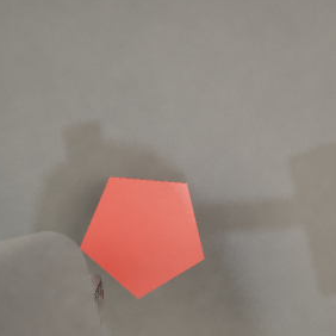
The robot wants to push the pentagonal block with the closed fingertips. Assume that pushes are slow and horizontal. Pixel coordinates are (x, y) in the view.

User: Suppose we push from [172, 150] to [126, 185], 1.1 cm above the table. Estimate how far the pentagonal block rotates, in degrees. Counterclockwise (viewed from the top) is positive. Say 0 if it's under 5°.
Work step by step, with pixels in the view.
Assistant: In the view, it goes mostly left.
The center of mass is at [145, 226].
The push's line passes above the center of mass.
Pushing left, above the center of mass, turns it counterclockwise.
Answer: 19
